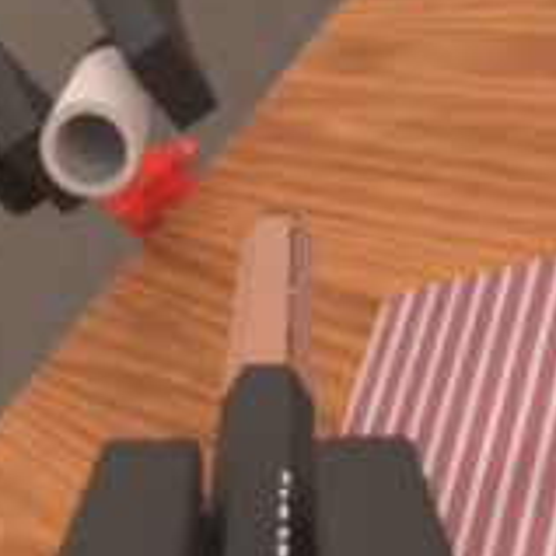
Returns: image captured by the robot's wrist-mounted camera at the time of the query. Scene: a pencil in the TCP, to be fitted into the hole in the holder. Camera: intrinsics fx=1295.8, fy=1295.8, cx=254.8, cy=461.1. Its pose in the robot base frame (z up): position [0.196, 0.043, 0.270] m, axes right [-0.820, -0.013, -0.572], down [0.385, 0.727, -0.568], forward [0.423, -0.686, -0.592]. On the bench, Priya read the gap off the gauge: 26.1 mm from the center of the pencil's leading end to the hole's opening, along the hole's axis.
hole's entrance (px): (90, 149)
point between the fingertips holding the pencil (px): (259, 541)
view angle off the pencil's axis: 18°
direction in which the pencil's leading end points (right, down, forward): [0.04, -0.49, 0.87]
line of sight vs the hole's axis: 18°
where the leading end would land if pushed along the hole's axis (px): (279, 152)
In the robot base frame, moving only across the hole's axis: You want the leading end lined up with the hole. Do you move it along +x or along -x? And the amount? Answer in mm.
+x, 26.2 mm
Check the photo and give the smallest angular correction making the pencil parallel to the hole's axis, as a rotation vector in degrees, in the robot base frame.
[-1, 0, 0]
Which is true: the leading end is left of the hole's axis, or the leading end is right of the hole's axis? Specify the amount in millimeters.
right, 31.2 mm
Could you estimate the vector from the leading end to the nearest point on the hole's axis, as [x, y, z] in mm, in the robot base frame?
[26.2, -0.2, 18.4]
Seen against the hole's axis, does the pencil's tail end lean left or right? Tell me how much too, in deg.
left, 1°
